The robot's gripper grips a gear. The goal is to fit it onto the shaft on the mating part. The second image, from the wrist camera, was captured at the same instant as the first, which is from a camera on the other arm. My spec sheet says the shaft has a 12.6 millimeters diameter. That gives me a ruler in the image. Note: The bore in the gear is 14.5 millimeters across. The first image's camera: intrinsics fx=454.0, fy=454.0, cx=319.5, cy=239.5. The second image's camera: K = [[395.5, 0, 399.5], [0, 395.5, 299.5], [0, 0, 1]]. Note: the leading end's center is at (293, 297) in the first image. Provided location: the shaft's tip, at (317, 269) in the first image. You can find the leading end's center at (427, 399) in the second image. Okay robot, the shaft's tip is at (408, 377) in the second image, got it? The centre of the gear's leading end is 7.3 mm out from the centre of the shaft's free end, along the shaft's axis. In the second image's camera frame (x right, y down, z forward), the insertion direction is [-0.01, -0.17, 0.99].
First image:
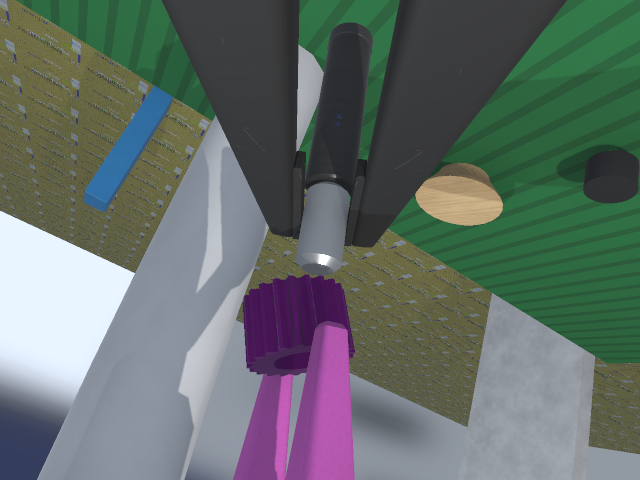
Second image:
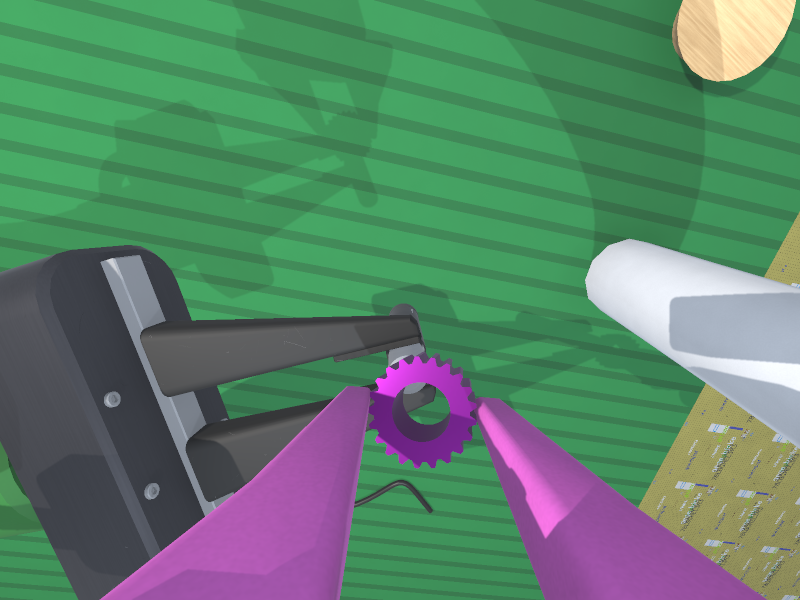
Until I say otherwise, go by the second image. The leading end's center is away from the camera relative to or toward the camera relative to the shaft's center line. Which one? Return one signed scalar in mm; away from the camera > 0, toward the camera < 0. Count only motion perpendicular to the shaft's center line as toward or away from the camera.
+5
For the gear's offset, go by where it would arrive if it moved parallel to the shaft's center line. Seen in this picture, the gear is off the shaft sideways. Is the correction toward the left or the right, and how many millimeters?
Toward the left, 5 mm
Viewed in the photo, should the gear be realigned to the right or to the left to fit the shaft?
Left
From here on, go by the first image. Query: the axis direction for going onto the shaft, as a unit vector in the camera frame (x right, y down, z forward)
[0.13, -0.90, 0.42]
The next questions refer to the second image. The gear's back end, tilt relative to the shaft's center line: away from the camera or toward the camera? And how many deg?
toward, 15°
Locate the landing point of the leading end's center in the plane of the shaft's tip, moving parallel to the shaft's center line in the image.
(425, 389)
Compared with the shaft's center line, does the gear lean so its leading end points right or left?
right
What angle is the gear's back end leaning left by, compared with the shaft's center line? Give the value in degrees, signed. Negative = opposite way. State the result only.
+8
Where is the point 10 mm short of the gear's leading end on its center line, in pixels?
(423, 406)
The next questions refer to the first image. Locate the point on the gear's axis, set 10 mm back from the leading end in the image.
(298, 332)
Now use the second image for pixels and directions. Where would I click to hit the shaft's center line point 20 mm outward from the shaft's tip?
(410, 405)
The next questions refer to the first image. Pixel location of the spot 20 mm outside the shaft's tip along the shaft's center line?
(306, 343)
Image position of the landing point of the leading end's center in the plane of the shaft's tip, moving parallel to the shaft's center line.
(297, 272)
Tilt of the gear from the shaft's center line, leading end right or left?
left
